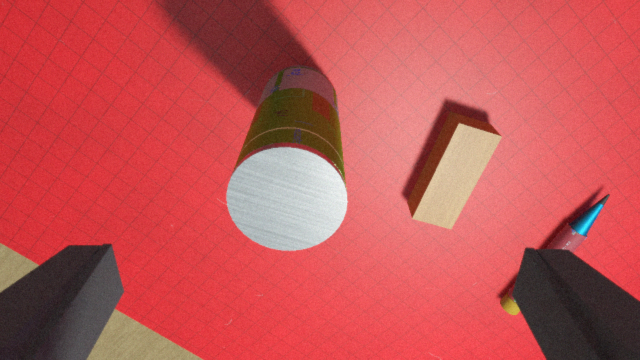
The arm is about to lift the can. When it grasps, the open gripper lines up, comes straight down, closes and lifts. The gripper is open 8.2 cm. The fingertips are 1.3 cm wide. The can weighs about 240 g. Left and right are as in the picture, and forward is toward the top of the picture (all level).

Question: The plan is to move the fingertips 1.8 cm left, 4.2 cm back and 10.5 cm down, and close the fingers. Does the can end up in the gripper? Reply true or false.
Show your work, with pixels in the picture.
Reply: Open fingertips: (190, 189) and (369, 191)
Their height above the table: 12.4 cm
Way in: clear.
The fingers overlap it by 1.0 cm from their tips.
Width at the pads: 5.2 cm
Once gripped, the pads press on it head-on.
Weight: about 240 g
Center of mass: (294, 141), 0.1 cm horizontally from the middle of where it's gripped
The pads can hold that.
Answer: true
